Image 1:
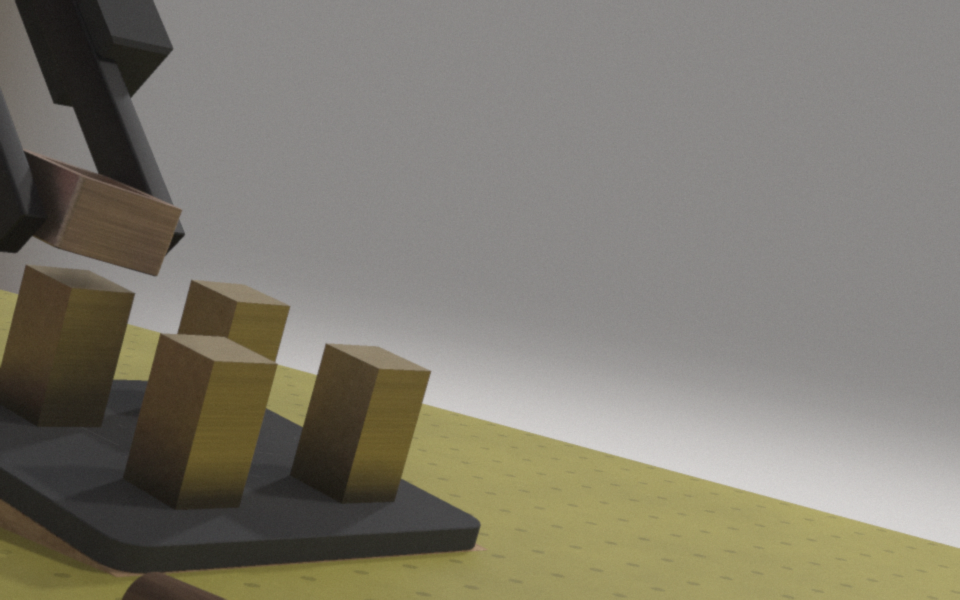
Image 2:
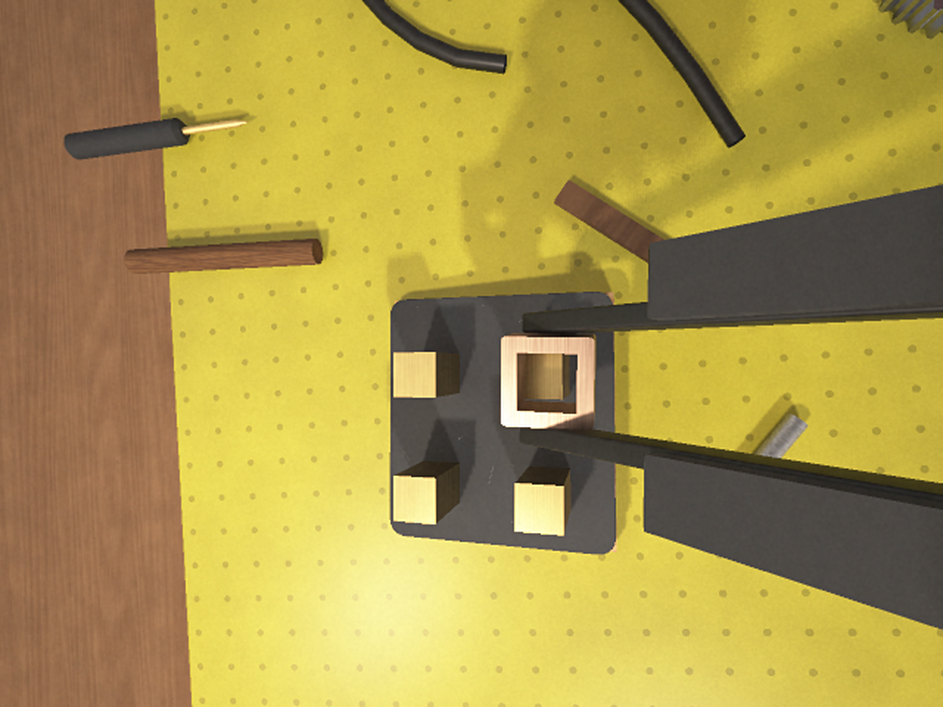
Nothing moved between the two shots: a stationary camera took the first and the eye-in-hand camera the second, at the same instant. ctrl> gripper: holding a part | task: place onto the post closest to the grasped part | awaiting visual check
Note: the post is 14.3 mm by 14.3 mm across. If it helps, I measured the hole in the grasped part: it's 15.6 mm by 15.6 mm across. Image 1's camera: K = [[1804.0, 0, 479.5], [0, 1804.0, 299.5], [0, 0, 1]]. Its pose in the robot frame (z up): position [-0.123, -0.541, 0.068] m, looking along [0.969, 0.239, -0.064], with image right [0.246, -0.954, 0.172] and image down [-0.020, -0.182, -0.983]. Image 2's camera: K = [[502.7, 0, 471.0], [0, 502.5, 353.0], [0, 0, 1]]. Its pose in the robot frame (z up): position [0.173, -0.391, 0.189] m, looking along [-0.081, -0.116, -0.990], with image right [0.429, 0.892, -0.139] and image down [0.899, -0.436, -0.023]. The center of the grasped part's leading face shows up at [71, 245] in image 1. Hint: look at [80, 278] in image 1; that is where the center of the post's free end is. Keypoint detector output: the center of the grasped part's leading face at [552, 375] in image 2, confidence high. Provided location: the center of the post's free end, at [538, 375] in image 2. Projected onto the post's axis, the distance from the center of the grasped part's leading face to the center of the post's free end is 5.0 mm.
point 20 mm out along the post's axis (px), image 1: [107, 172]
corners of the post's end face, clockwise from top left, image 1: [25, 264], [88, 270], [135, 293], [71, 288]
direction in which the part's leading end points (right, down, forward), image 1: [-0.36, 0.93, 0.04]
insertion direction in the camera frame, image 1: [-0.27, 0.95, 0.15]
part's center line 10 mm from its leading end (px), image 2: [547, 381]
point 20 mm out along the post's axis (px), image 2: [526, 376]
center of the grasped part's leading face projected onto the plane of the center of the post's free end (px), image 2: [554, 374]
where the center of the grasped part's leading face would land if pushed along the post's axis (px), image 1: [64, 271]
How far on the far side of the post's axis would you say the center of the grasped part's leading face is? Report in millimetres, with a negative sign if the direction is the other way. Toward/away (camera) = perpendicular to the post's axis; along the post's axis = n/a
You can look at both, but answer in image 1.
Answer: 3.6
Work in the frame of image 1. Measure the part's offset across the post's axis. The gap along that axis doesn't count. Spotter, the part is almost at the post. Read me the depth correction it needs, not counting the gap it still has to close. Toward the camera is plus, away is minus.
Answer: +3.6 mm
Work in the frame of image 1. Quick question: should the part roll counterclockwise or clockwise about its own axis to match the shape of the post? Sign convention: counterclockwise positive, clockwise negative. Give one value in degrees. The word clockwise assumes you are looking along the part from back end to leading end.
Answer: 2
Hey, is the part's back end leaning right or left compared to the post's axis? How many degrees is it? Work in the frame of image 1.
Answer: right, 6°
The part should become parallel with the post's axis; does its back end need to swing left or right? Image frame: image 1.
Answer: left
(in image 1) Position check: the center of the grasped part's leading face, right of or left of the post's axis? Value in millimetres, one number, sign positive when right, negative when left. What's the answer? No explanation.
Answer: -3.0
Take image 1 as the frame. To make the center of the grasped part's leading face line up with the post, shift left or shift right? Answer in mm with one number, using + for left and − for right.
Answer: -3.0
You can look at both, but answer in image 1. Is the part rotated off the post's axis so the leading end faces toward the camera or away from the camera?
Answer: toward
